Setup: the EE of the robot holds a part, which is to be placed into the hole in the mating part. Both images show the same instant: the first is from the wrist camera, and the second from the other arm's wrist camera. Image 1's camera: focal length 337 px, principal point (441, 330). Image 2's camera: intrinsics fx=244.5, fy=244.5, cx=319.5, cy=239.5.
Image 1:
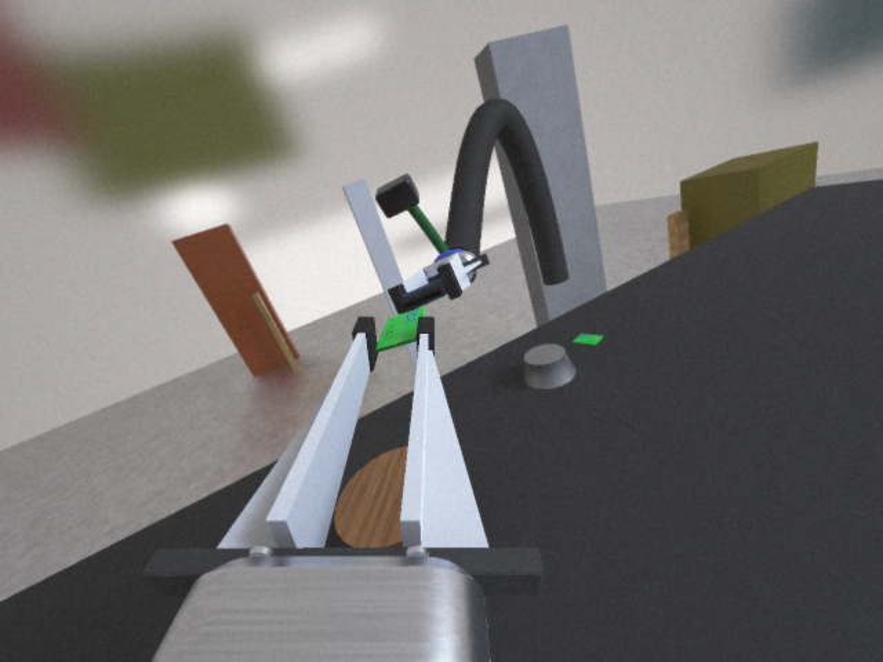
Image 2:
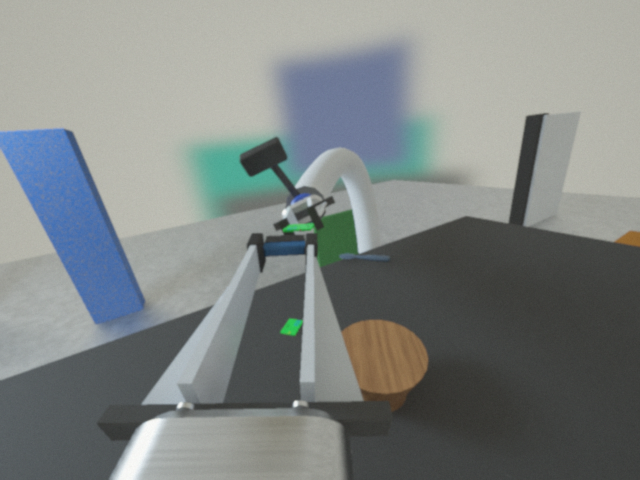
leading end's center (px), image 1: (406, 313)
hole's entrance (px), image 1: (422, 299)
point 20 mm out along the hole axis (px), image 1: (420, 308)
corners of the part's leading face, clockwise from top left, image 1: (388, 318), (424, 306), (426, 309), (389, 320)
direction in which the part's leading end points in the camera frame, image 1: [0.10, -0.55, 0.83]
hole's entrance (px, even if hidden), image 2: (285, 239)
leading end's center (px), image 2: (296, 230)
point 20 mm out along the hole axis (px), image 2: (286, 230)
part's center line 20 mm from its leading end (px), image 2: (300, 226)
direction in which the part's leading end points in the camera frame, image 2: [-0.08, 0.20, -0.98]
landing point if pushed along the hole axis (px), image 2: (297, 238)
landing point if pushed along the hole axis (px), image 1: (409, 304)

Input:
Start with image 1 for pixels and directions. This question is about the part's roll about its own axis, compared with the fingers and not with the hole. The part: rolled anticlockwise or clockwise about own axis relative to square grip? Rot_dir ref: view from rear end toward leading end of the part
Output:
anticlockwise

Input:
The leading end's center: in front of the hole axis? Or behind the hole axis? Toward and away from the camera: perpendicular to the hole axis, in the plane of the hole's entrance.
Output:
behind

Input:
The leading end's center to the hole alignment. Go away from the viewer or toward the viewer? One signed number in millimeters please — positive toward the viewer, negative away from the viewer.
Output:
5.5

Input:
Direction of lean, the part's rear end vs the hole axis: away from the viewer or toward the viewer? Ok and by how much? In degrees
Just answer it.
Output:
14° away

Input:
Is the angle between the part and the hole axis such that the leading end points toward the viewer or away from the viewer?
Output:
toward
